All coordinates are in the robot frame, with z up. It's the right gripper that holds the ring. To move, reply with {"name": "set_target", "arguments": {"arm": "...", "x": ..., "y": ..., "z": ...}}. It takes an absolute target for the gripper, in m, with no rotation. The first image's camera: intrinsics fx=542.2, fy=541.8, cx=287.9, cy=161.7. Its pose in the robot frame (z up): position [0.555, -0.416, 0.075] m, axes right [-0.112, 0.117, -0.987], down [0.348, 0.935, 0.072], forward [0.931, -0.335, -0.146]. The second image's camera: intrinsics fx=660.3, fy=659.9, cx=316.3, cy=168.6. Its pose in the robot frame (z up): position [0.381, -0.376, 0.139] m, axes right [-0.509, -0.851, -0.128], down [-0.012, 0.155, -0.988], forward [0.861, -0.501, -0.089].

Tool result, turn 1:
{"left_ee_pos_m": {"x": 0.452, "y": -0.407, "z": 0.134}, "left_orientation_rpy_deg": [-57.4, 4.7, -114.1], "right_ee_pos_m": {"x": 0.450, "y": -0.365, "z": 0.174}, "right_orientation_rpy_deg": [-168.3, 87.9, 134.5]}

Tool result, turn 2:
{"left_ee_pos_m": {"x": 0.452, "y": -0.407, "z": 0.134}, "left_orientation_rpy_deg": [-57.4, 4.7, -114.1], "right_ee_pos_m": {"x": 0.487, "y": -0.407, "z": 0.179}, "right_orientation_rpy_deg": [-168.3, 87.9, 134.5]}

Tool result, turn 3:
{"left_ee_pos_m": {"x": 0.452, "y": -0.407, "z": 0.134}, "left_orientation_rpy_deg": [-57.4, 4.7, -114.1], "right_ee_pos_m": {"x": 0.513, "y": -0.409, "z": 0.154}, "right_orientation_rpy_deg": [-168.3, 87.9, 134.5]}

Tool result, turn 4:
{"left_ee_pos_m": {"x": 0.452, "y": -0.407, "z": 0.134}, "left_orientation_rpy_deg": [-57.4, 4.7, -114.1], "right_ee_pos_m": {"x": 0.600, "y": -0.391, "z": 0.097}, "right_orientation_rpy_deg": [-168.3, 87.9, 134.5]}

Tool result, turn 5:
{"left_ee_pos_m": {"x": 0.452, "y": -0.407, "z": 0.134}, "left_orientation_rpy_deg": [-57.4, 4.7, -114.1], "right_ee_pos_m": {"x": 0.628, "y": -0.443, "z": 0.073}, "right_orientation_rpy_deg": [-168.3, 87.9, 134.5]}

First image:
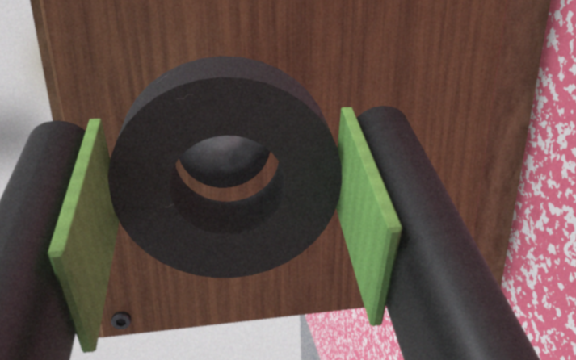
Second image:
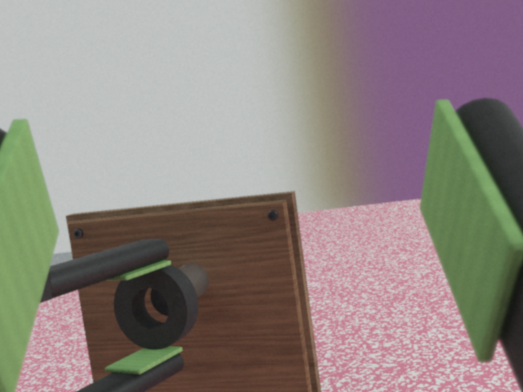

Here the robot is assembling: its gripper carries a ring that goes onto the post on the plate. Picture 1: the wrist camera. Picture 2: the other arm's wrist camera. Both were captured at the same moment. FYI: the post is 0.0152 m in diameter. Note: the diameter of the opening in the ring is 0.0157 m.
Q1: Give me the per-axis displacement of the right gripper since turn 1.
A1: {"x": 0.178, "y": -0.078, "z": -0.101}

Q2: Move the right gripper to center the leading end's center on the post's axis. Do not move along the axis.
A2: {"name": "set_target", "arguments": {"arm": "right", "x": 0.628, "y": -0.443, "z": 0.073}}
